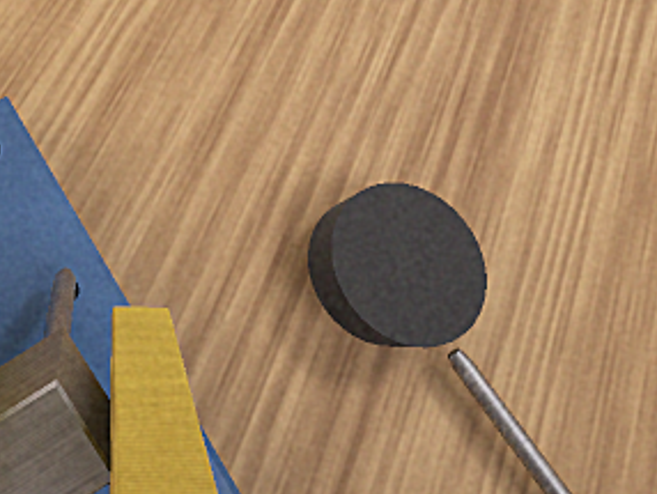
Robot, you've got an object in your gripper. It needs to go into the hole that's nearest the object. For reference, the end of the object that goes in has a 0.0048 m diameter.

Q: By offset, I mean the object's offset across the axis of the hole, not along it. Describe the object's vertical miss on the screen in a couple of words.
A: Too far up

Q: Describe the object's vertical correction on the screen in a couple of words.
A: Move it down

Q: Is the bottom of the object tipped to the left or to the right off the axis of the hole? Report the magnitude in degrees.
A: right, 1°

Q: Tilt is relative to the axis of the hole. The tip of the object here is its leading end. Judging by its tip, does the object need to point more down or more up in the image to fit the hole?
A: down

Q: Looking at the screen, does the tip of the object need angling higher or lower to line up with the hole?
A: Lower

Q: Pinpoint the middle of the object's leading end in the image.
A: (65, 275)

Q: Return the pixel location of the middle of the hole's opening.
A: (67, 290)

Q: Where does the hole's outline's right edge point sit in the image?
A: (79, 290)

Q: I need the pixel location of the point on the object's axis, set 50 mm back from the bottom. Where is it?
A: (43, 428)

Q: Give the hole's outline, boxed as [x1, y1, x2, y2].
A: [55, 277, 78, 303]

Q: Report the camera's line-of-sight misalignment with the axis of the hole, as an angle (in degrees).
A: 4°

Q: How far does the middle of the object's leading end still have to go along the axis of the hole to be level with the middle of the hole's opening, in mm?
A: Can't tell exactly from nearly end-on: roughly 4 to 22 mm. A look from the side would help.

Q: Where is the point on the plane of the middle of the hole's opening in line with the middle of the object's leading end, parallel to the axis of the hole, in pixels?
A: (67, 278)
